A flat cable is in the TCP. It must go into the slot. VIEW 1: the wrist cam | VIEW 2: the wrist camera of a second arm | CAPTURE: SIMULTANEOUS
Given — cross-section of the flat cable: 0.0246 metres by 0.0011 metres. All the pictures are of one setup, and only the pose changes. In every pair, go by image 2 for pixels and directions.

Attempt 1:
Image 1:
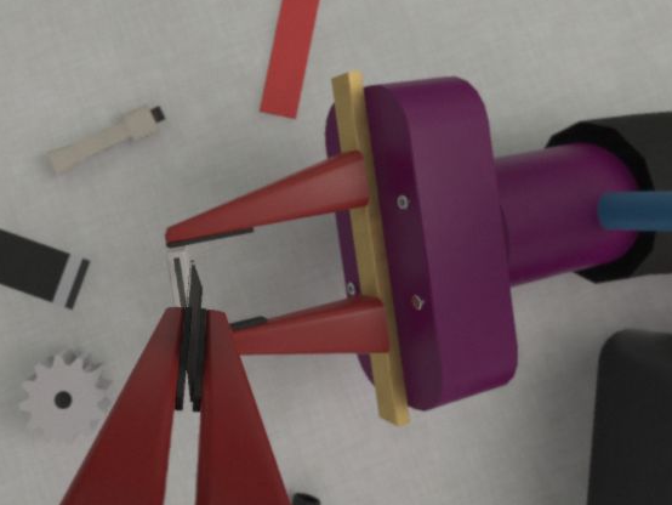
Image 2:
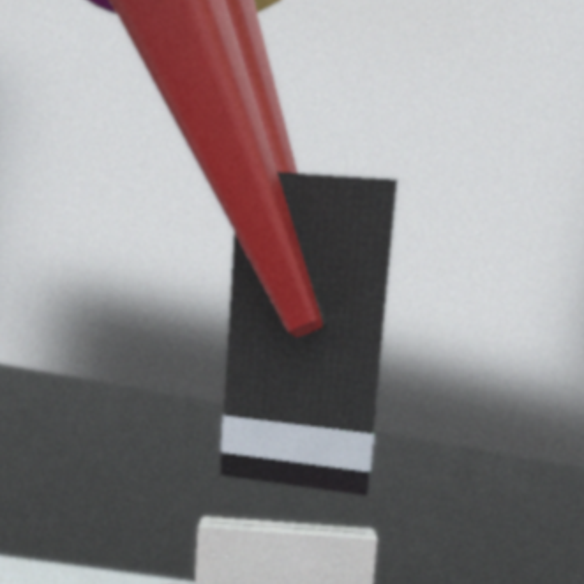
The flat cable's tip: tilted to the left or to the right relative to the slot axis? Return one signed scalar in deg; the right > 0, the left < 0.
-0.1
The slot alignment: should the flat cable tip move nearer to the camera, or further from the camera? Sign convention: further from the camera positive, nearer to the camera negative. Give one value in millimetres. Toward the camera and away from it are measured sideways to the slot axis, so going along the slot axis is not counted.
+2.1
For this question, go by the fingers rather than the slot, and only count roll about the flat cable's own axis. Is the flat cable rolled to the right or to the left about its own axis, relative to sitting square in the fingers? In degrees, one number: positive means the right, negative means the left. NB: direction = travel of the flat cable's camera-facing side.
0.0
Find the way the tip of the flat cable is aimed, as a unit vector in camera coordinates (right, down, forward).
[-0.07, 0.97, 0.24]
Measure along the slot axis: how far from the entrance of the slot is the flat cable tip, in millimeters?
7.6 mm

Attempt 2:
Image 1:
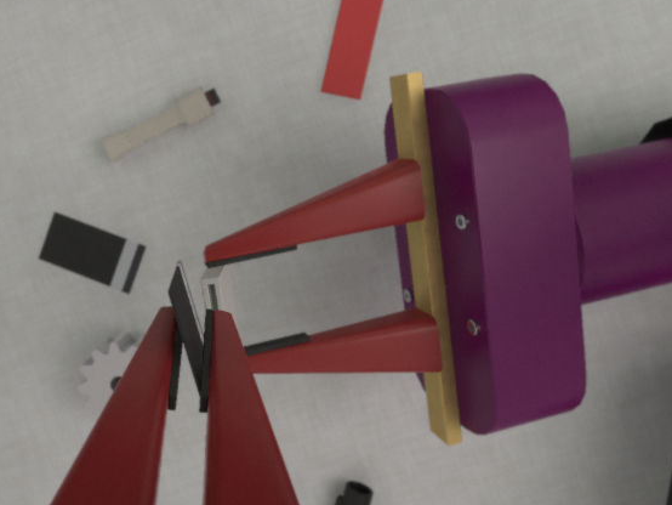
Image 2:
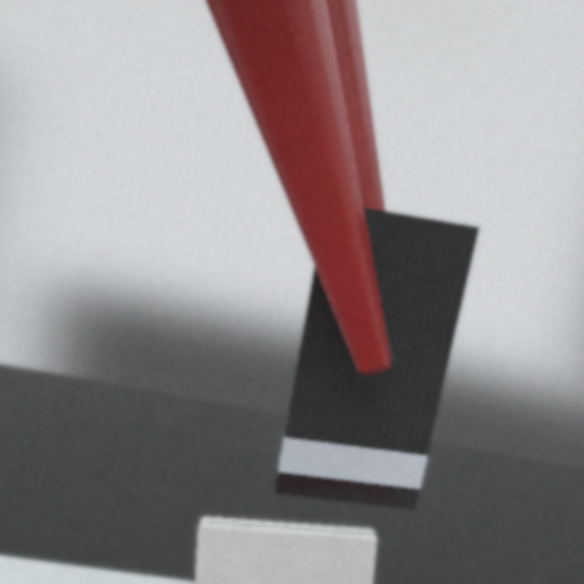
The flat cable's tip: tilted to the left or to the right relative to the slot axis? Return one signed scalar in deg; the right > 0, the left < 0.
-6.0
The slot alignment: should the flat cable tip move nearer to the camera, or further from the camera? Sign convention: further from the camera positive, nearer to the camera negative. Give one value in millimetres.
-6.0
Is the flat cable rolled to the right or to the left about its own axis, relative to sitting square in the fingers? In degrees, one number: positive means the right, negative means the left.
+21.5
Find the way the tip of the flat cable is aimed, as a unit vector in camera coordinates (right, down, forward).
[-0.17, 0.93, 0.33]
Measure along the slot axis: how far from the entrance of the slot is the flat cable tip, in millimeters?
3.8 mm

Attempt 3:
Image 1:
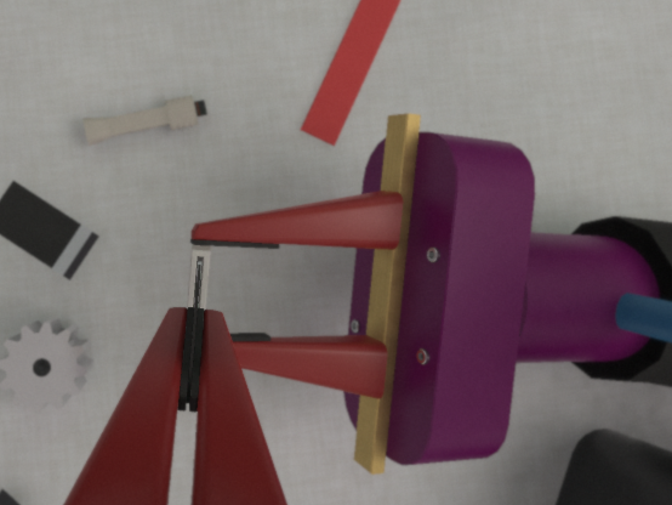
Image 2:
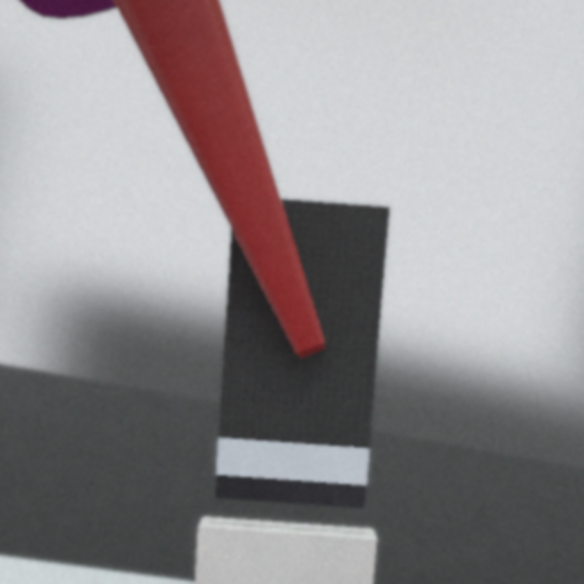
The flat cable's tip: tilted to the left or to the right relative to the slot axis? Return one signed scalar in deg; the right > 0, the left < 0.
0.0
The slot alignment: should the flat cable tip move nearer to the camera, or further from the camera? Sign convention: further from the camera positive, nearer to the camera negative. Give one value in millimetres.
0.0
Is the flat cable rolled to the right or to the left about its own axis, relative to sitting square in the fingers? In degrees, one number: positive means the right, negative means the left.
0.0
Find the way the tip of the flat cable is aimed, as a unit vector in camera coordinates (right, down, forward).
[-0.07, 0.98, 0.18]
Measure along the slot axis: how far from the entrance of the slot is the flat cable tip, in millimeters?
4.1 mm

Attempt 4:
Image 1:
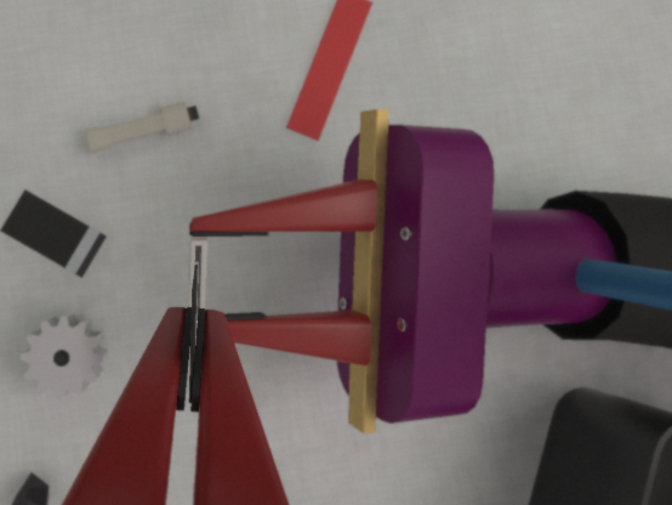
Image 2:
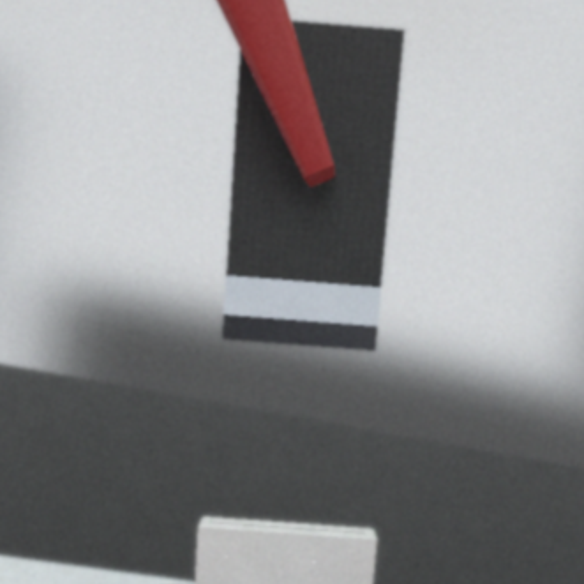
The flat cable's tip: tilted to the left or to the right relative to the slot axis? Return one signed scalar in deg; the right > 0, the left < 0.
-0.2
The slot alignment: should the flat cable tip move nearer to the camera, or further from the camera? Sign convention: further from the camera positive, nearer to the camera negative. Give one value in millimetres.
0.0
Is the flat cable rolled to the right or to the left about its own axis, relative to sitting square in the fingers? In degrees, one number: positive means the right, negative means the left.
+3.2
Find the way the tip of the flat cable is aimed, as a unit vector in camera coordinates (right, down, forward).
[-0.08, 0.98, 0.18]
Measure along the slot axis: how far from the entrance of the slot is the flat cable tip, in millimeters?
30.0 mm
